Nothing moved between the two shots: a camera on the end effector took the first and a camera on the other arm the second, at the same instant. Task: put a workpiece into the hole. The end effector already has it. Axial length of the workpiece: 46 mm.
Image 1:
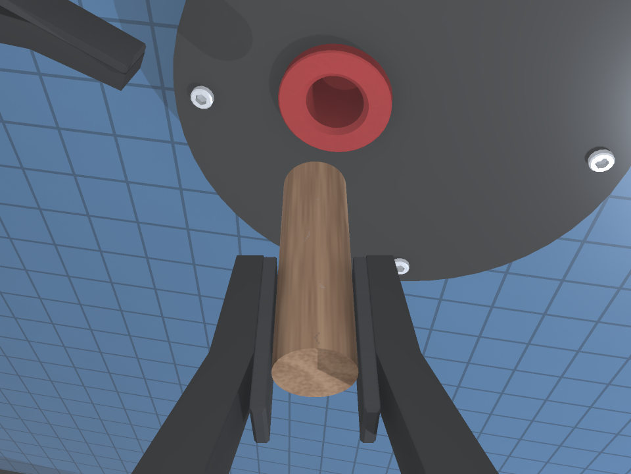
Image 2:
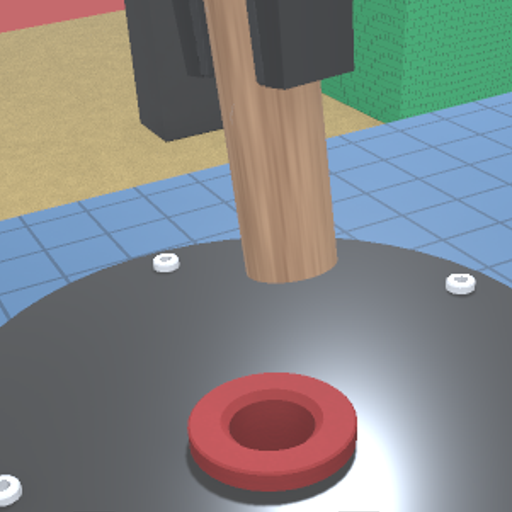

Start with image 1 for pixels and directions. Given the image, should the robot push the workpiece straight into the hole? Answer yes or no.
No. Swing the workpiece's back end 8° left and 3° away from the camera, pivoting on its tip. Shift the workpiece 4.2 mm towards the camera. Then push it straight in.
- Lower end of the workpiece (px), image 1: [314, 187]
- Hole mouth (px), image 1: [333, 105]
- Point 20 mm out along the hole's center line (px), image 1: [322, 153]
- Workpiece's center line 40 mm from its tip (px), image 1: [314, 340]
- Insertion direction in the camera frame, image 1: [0.15, -0.69, 0.71]
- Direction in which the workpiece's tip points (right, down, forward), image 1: [0.00, -0.68, 0.73]
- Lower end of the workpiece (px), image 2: [291, 265]
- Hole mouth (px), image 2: [271, 418]
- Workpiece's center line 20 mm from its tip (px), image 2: [273, 120]
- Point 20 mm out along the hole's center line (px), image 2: [266, 310]
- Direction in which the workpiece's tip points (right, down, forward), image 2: [0.16, 0.82, 0.54]
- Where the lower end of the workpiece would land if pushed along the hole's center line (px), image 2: [295, 412]
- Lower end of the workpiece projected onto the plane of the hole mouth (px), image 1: [331, 120]

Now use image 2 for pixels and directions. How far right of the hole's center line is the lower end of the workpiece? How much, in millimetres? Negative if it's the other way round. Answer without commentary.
3.9

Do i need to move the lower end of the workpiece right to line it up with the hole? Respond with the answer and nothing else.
No
